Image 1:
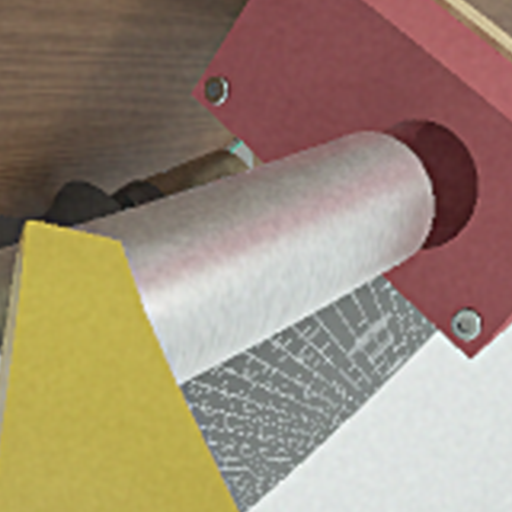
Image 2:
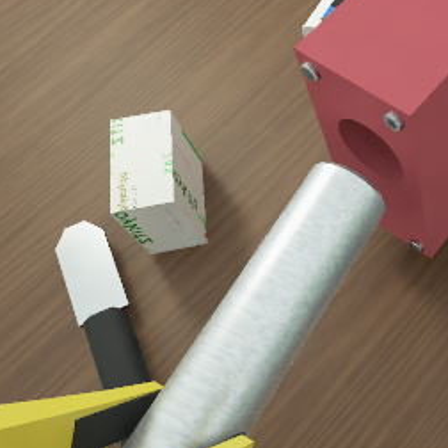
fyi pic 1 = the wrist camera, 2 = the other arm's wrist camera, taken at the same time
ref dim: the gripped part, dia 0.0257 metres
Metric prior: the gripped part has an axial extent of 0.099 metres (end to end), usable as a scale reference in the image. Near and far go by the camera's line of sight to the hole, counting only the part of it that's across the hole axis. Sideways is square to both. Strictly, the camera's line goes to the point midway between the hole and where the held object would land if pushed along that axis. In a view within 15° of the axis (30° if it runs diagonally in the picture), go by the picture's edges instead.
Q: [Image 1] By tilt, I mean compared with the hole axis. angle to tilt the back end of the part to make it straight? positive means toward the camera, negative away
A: +8°
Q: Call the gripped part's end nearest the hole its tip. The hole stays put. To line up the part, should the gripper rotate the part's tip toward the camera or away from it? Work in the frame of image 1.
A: Rotate the tip 8° away from the camera.
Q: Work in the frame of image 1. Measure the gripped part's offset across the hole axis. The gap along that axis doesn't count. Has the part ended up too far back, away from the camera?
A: Yes
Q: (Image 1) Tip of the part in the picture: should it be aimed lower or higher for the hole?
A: lower
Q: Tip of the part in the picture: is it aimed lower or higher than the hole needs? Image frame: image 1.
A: higher
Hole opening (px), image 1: [417, 185]
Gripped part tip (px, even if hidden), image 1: [378, 196]
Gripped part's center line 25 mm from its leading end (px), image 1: [303, 231]
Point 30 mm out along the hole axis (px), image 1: [353, 205]
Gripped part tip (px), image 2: [352, 185]
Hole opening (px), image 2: [370, 150]
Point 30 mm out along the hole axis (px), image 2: [307, 218]
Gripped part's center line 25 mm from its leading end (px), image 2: [310, 250]
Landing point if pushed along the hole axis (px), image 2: [377, 158]
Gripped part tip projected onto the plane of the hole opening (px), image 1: [403, 188]
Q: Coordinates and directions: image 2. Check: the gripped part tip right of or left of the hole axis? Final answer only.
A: Right
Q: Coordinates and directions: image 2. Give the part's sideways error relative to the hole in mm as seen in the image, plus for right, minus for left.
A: +3.1 mm
